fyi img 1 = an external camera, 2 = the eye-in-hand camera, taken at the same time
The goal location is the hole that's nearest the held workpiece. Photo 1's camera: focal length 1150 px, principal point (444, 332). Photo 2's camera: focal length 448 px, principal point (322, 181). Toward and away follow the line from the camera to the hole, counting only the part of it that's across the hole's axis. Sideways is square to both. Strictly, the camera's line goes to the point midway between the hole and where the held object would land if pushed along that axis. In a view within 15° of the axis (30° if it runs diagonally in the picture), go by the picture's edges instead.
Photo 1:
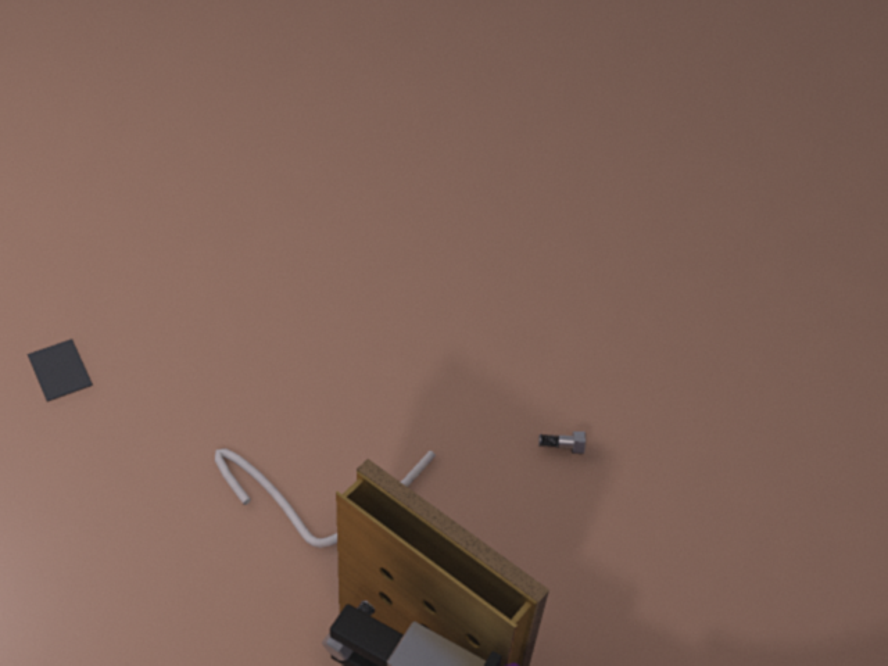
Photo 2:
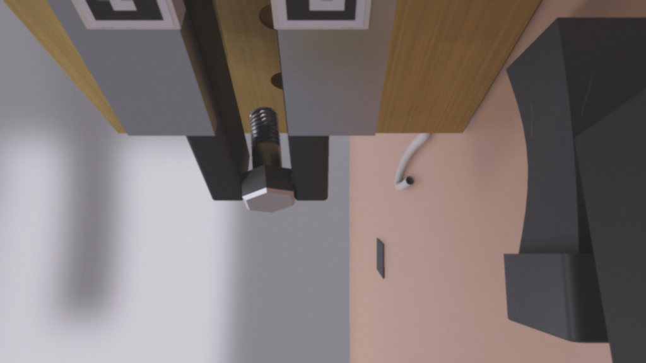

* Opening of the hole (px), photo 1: (385, 598)
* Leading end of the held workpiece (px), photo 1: (369, 605)
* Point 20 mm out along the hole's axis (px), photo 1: (363, 622)
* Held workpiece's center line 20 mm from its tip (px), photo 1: (347, 633)
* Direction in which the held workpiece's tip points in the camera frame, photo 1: [0.57, -0.67, 0.47]
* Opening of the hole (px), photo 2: (285, 81)
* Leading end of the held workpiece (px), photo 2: (264, 114)
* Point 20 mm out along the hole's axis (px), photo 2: (283, 130)
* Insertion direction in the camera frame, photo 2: [0.00, -0.92, 0.39]
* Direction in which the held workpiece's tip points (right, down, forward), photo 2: [-0.11, -0.89, 0.44]
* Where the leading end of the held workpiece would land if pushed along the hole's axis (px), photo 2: (265, 84)
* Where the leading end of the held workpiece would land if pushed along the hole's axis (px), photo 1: (383, 590)
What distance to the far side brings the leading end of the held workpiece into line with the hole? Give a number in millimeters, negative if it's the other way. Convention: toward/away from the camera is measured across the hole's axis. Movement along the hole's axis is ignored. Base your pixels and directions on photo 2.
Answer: -2.8
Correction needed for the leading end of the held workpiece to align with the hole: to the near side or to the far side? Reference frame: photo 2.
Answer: Near side
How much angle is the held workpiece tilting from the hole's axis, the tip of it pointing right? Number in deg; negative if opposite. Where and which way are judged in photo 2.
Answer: -6
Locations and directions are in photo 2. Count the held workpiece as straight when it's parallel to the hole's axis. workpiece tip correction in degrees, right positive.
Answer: 6
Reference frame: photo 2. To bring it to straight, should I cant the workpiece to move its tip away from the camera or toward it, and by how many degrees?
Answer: Tip toward the camera, 5°
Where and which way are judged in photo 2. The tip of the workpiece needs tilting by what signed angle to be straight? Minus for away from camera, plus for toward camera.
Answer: +5°
